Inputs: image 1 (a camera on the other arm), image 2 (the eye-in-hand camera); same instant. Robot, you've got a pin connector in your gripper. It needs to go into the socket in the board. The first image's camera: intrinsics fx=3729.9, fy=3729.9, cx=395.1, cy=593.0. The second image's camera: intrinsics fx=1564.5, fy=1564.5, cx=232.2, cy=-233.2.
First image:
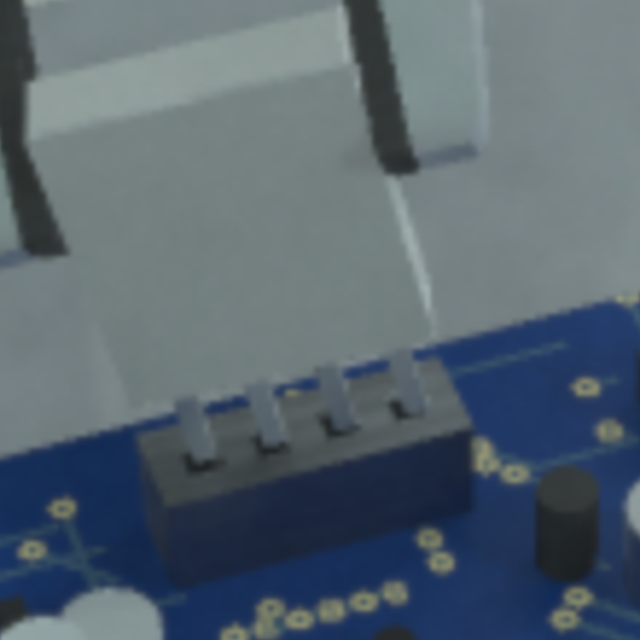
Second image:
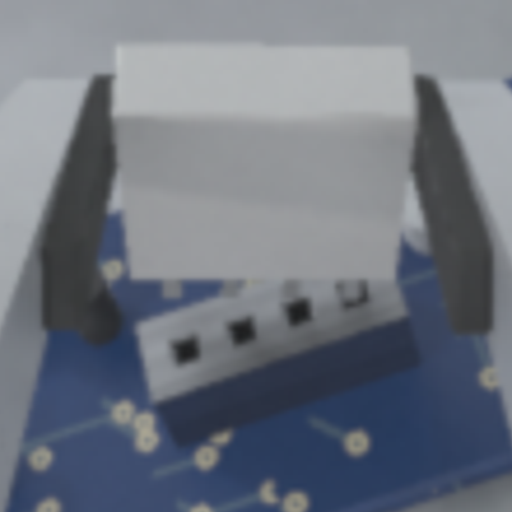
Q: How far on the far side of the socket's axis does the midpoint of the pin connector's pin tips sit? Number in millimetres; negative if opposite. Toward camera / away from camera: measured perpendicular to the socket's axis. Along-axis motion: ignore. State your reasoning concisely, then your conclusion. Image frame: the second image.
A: The second image: bottom at [261, 290], socket at [269, 319]
The first image: bottom at [310, 429], socket at [305, 430]
Let g be the gap along the axis, d the offset away from the second image's camera, and s the offset to the right in the second image
s ≈ 0.3 mm
In the second image it looks 2.5 mm out along the axis: 0.51 g + 0.86 d = 2.5
In the first image it looks 0.1 mm out along the axis: 0.69 g - 0.67 d - 0.26 s = 0.1
Solving: g = 2.0 mm, d = 1.7 mm
Final answer: 1.7
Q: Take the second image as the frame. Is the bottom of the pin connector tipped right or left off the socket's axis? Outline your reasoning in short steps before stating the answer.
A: Bottom at [261, 290]
30 mm back along its center line: [264, 97]
If it were straight, that would be at [178, 82]
The difference has a component of 73.2 px right
At about 13.77 px/mm, that's 73.2 / 13.77 = 5.3 mm
Its back end leans asin(5.3 / 30) = 10° that way, so its bottom points left
Final answer: Left
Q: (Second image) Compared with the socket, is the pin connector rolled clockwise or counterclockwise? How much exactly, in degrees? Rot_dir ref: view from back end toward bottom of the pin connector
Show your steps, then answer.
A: Across its bottom, its midline runs from [163, 289] to [359, 291]
Matched to the socket, that would run from [166, 313] to [354, 268]
So it's rolled about 15° clockwise
Final answer: 15° clockwise
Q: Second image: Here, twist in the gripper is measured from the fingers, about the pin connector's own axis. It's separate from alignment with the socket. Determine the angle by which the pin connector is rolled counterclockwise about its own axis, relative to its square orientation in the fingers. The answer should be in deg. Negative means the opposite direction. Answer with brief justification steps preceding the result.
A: Across its bottom, its midline runs from [163, 289] to [359, 291]
Square in the fingers, that would run from [163, 289] to [359, 291]
So it's rolled about 0°
Final answer: 0
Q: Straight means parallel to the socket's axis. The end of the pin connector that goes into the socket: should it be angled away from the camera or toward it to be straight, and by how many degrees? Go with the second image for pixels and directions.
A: Toward the camera, 7°
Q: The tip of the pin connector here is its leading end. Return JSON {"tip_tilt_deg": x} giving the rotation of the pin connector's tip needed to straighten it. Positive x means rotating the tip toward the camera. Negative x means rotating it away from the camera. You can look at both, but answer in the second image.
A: {"tip_tilt_deg": 7}
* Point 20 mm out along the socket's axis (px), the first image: [293, 222]
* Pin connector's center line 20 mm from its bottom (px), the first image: [235, 216]
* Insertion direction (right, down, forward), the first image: [0.02, 0.66, 0.75]
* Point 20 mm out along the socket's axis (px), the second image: [218, 191]
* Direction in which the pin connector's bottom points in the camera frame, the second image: [0.01, 0.70, 0.71]
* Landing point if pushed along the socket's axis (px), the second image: [265, 301]
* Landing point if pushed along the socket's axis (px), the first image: [311, 448]
